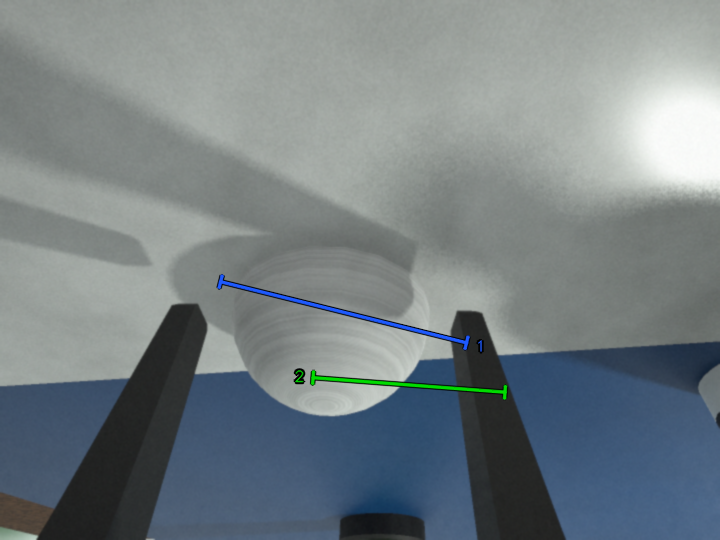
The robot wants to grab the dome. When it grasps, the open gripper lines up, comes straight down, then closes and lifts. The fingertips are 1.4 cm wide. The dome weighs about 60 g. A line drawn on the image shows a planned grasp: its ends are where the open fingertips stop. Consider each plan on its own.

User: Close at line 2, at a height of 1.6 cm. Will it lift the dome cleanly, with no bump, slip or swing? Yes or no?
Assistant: No

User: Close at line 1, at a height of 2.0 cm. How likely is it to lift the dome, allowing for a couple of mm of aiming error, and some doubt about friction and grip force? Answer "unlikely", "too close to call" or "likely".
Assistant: unlikely
